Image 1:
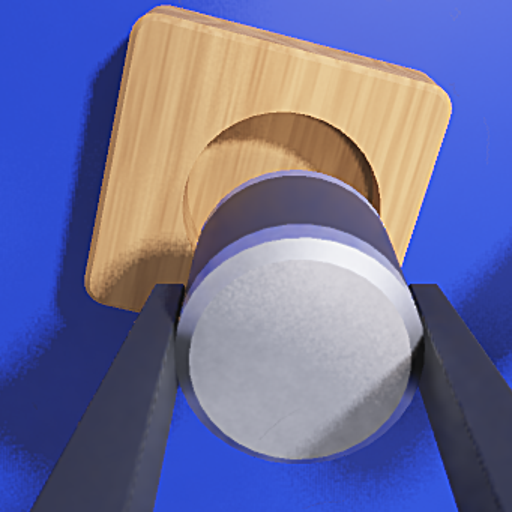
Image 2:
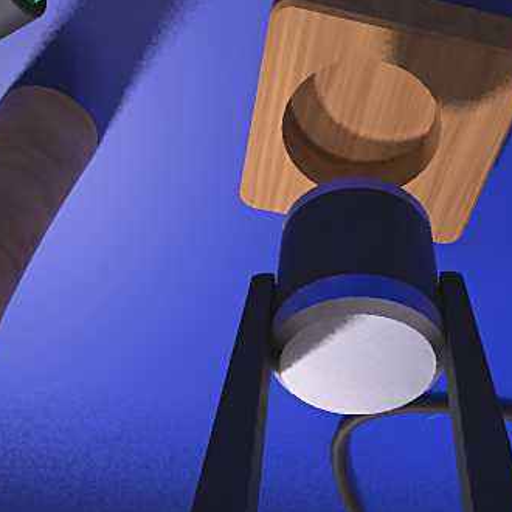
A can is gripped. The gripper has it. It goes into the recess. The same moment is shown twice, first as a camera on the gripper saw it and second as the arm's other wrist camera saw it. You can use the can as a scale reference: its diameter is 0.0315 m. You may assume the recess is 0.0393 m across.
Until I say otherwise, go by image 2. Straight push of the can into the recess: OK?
Yes. It's lined up and straight, so guide it straight in.
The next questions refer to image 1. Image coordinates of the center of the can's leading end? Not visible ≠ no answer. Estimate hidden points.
(292,262)
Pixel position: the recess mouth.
(281,211)
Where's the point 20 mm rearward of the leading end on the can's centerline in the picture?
(296,310)
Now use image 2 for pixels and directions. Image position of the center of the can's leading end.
(356,231)
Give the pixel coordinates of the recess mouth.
(361,132)
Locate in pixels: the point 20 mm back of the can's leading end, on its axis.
(357,298)
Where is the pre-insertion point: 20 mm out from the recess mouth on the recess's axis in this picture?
(361,181)
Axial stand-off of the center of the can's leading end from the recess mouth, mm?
35.2 mm
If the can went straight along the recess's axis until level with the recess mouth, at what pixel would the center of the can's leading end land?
(356,139)
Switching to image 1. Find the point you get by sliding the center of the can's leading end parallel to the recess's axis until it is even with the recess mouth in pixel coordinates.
(287,201)
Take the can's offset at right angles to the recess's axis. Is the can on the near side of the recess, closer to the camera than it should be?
Yes
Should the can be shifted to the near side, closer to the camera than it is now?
No
